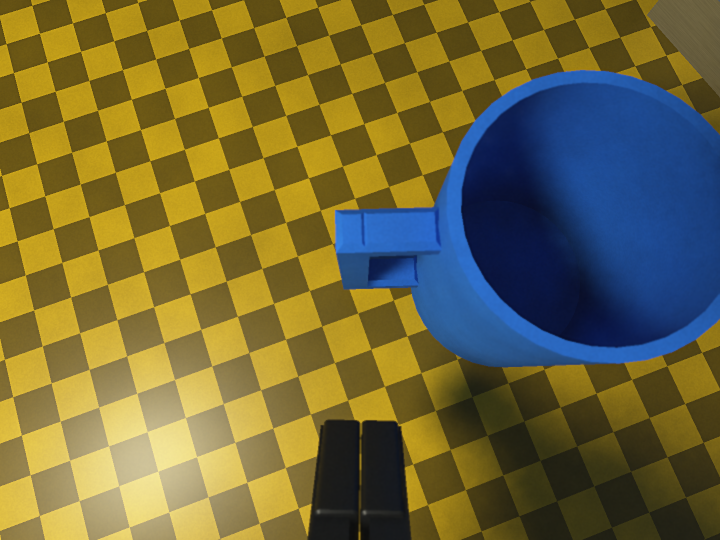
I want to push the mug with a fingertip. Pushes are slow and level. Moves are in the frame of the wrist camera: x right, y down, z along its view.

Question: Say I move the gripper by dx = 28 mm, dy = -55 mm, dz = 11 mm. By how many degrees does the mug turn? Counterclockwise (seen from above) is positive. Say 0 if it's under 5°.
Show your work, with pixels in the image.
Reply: The push goes from (360, 449) to (455, 250).
In the image, it goes mostly up.
The center of mass is at (510, 257). Projected to the push's height, it's at (533, 239).
The push's line passes left of the center of mass.
Pushing up, left of the center of mass, turns it clockwise.
Answer: -19
